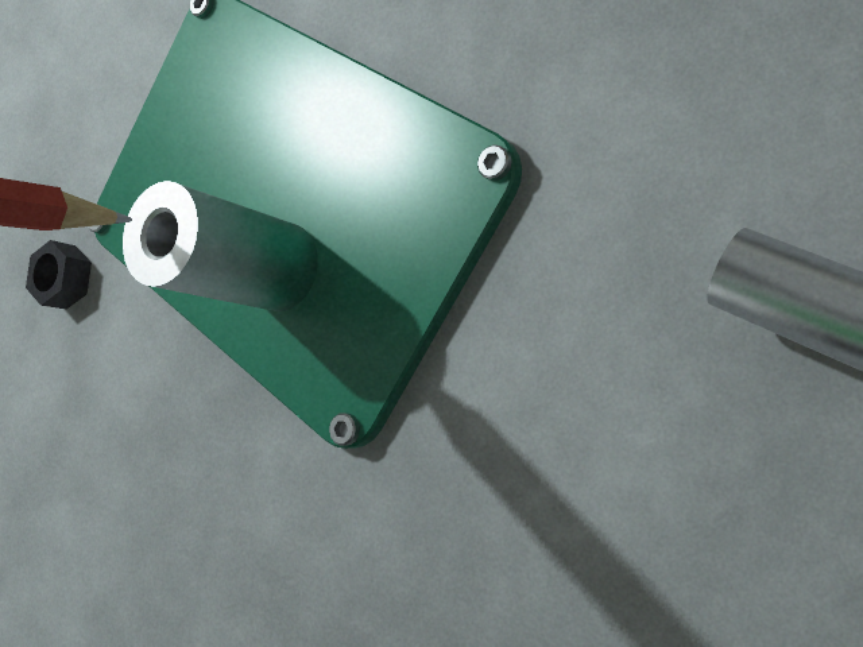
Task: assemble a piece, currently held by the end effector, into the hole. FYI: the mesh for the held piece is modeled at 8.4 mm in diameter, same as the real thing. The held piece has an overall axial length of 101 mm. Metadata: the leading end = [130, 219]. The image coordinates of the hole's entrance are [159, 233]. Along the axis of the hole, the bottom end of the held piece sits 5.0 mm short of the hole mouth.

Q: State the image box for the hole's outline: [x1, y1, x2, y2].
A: [143, 211, 175, 256]
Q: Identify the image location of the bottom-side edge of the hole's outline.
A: [153, 255]
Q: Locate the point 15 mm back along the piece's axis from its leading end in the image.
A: [60, 210]
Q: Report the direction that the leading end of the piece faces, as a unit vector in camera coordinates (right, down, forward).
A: [0.52, 0.00, 0.86]
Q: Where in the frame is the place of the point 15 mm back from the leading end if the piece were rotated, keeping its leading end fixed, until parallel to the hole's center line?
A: [61, 200]
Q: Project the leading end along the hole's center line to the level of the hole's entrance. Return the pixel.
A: [151, 225]
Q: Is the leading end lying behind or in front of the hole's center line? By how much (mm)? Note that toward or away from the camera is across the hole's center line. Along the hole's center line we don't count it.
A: 2.7 mm behind
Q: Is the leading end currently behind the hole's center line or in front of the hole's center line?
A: Behind
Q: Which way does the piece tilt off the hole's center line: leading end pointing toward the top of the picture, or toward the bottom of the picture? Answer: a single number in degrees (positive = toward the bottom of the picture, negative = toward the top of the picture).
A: -7
